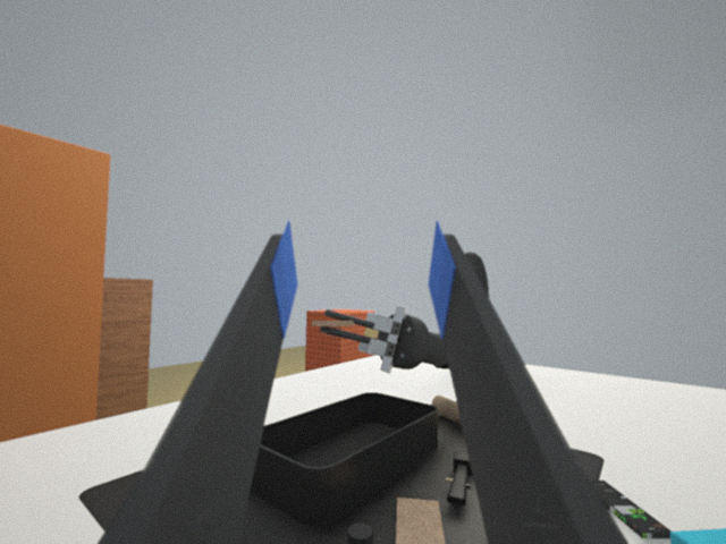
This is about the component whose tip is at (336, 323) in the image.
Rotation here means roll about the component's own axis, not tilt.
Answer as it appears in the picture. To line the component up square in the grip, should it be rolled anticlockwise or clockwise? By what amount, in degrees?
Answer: 16° clockwise
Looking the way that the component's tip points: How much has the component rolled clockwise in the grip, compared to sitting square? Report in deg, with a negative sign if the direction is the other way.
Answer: 16
